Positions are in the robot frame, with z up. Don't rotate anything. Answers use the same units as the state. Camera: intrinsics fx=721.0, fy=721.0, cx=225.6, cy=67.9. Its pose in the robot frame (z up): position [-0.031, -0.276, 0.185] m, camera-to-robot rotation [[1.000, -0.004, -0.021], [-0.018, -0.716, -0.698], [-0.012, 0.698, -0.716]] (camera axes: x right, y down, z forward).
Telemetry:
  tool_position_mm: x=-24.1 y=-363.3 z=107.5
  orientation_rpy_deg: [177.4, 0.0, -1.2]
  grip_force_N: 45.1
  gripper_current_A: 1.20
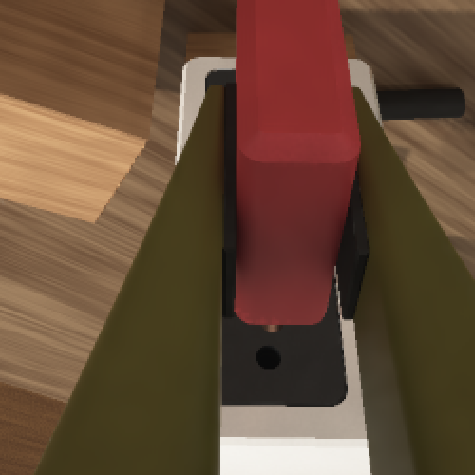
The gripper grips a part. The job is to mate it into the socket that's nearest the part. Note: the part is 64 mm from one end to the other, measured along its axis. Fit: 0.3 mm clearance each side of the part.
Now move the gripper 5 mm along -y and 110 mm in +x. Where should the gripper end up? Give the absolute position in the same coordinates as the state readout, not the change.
x=85.9 y=-368.3 z=107.5

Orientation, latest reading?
[177.4, 0.0, -1.2]
